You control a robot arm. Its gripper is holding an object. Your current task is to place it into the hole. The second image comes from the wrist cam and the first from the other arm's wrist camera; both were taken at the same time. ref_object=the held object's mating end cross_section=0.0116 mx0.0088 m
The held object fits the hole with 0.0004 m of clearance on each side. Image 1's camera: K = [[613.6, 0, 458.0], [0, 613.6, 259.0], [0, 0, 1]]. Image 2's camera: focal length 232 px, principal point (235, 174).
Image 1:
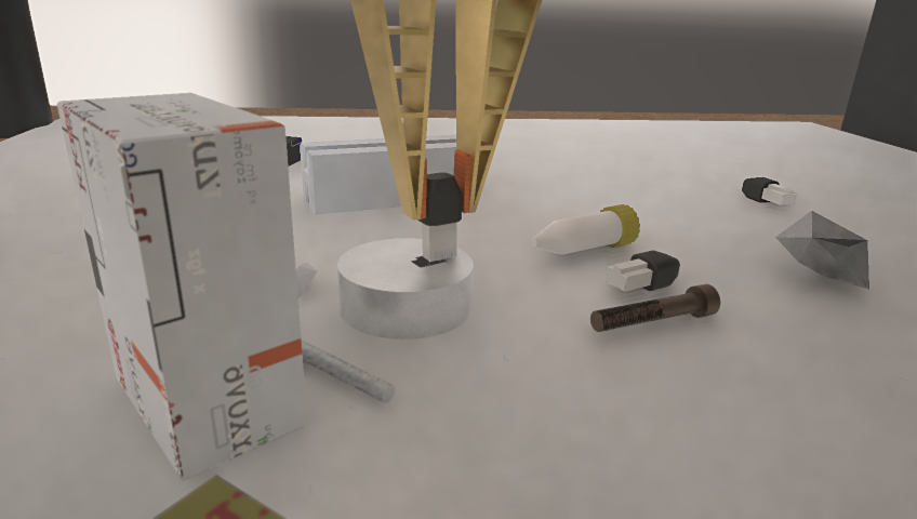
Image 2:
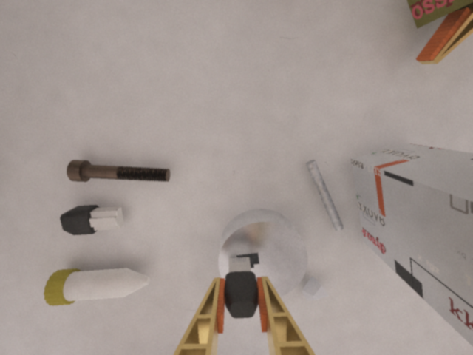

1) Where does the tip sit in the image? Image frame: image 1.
(439, 256)

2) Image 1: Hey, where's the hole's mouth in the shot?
(429, 261)

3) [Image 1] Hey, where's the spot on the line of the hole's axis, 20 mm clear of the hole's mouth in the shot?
(429, 211)

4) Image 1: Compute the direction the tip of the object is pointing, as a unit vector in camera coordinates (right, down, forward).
[0.01, 0.93, 0.36]

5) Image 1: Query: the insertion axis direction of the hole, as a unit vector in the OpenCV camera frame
[-0.03, 0.92, 0.39]

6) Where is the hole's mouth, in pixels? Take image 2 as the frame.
(248, 259)

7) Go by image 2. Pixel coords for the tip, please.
(239, 262)

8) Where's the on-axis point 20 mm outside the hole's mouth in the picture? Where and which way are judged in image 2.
(250, 284)

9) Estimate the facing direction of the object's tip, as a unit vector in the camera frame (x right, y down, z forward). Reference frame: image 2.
[-0.04, -0.29, 0.96]

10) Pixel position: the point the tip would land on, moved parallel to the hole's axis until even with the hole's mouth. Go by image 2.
(239, 261)

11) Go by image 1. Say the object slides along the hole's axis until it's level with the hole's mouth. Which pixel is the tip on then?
(439, 257)

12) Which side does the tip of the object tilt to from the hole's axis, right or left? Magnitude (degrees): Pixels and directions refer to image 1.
Right, 2°

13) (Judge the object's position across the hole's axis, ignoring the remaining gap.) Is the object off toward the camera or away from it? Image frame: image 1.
away

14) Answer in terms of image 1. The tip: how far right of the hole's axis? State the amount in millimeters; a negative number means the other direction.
+4.1

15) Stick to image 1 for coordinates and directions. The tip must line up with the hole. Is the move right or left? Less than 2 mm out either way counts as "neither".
Left

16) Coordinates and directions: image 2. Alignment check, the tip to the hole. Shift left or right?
Right

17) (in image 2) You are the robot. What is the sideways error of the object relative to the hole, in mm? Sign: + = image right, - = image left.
-5.3 mm
